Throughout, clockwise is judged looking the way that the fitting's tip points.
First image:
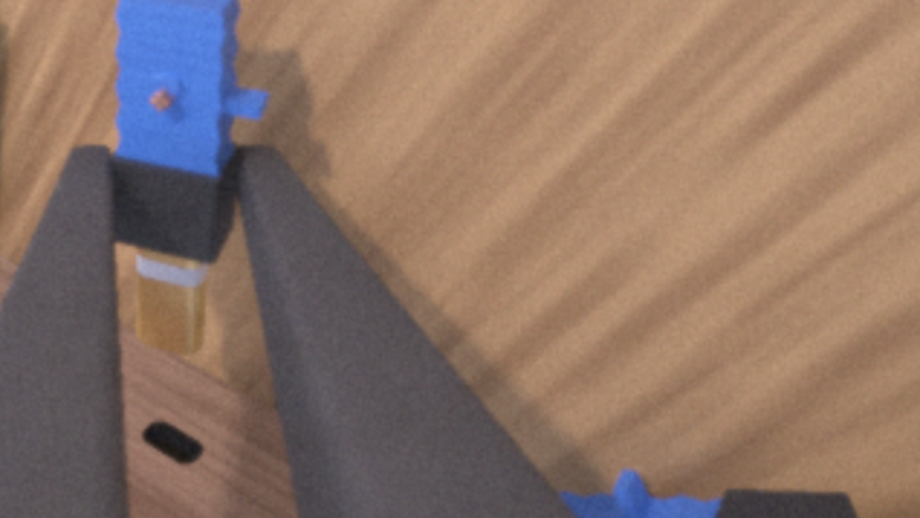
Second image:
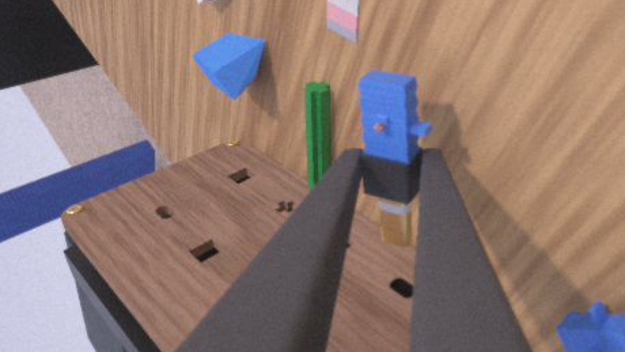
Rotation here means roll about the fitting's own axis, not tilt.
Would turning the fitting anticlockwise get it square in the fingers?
Yes
